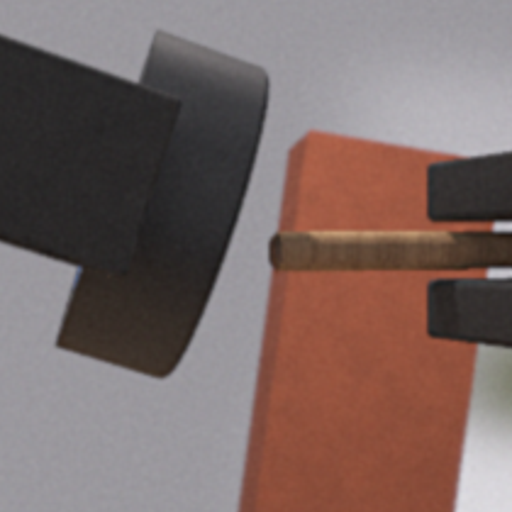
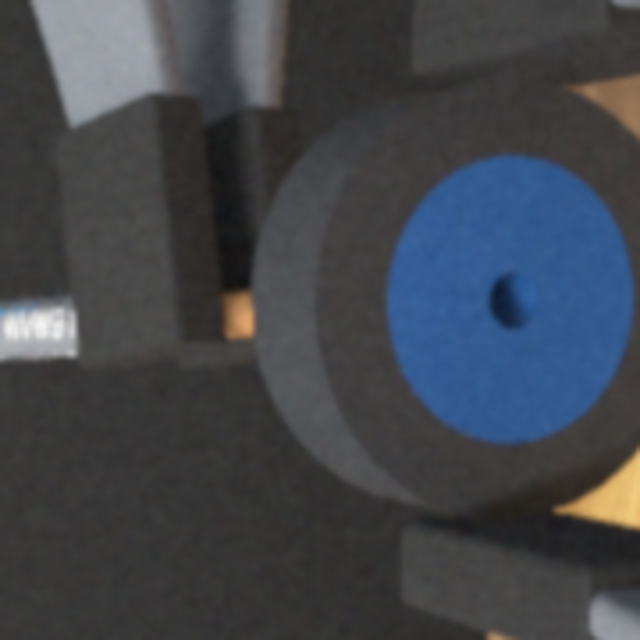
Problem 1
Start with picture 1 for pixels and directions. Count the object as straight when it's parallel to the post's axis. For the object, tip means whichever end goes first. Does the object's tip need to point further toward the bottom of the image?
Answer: No
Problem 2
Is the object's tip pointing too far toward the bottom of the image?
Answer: Yes
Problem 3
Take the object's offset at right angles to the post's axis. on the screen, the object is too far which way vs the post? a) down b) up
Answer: b
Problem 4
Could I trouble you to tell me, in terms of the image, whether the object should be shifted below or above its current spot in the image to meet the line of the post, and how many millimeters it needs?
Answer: Below, 4 mm
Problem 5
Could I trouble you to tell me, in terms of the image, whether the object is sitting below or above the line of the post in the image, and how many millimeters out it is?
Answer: Above, 4 mm
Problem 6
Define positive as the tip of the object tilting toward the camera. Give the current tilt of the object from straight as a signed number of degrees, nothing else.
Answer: 4.0
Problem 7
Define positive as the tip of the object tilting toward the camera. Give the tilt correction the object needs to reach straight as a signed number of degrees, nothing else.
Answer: -4.0
